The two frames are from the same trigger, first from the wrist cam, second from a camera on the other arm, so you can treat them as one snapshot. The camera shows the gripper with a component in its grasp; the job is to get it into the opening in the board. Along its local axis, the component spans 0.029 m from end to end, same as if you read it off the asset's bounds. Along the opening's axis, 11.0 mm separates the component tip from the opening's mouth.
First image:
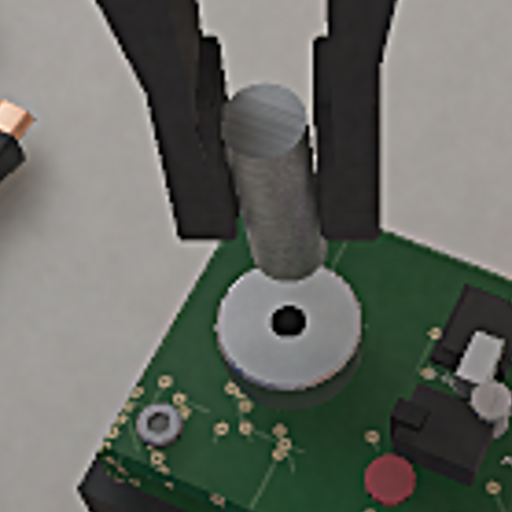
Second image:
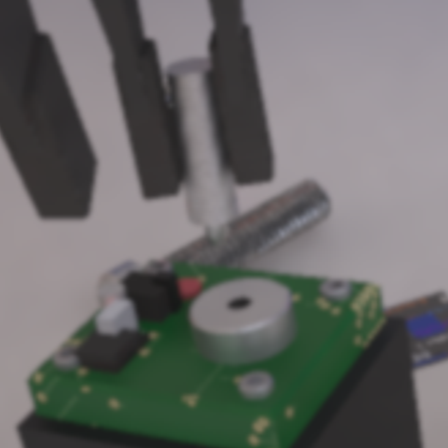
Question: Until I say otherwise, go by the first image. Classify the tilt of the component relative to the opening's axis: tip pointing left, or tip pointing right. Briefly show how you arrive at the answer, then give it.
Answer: Tip at (294,270)
20 mm back along its center line: (273,172)
If it were straight, that would be at (279,167)
The difference has a component of 6.6 px left
At about 10.76 px/mm, that's 6.6 / 10.76 = 0.6 mm
Its rear end leans asin(0.6 / 20) = 2° that way, so its tip points right
=> right
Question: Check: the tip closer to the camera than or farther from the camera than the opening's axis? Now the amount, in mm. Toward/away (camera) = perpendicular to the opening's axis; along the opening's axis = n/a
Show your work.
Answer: The first image: tip at (294,270), opening at (288,321)
The second image: tip at (218,244), opening at (239,303)
Let g be the gap along the axis, d the offset away from the first image's camera, and s the offset to the right in the first image
s ≈ 1.5 mm
In the first image it looks 5.2 mm out along the axis: 0.45 g + 0.89 d - 0.01 s = 5.2
In the second image it looks 9.5 mm out along the axis: 0.87 g - 0.49 d = 9.5
Solving: g = 11.1 mm, d = 0.3 mm
=> farther, 0.3 mm
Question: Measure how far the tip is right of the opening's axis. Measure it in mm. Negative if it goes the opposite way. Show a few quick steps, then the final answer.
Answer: Tip at (294,270), opening at (288,321)
Gap along the axis ≈ 11.0 mm
Pushed straight in, it lands at (301,317)
Its miss has a component of 13.1 px right
Scale that way ≈ 8.95 px/mm
Offset = 13.1 / 8.95 = 1.5 mm
=> +1.5
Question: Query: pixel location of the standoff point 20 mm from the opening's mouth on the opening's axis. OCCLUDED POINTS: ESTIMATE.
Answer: (274,231)
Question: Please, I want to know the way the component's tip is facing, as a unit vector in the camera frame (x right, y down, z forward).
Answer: [0.04, 0.42, 0.91]
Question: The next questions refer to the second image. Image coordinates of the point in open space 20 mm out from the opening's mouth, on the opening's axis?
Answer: (217,189)
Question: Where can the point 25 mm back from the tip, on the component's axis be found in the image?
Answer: (194,91)
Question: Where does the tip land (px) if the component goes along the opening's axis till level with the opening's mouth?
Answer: (230,306)
